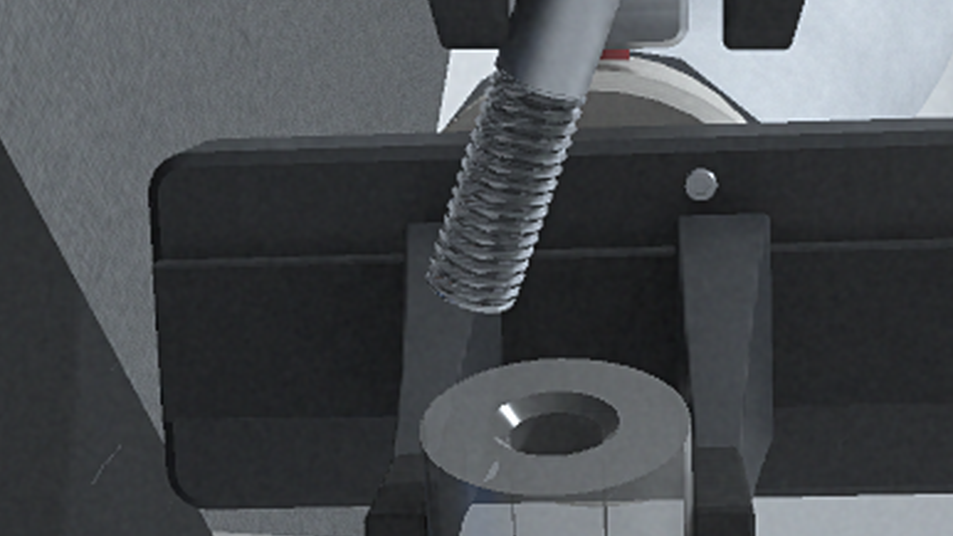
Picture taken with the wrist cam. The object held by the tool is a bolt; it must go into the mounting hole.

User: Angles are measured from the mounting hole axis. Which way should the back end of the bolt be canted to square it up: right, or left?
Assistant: It should be canted left.
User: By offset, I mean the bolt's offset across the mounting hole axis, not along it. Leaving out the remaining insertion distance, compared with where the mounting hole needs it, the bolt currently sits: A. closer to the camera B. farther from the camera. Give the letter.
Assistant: A
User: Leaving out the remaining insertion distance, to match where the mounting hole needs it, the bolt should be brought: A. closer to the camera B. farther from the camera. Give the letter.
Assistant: B
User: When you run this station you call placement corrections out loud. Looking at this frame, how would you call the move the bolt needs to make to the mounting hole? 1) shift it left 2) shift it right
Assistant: 2
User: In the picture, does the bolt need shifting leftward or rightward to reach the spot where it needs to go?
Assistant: It needs shifting rightward.
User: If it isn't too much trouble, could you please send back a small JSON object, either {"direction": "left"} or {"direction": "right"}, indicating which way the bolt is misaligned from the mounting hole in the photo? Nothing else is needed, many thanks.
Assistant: {"direction": "left"}
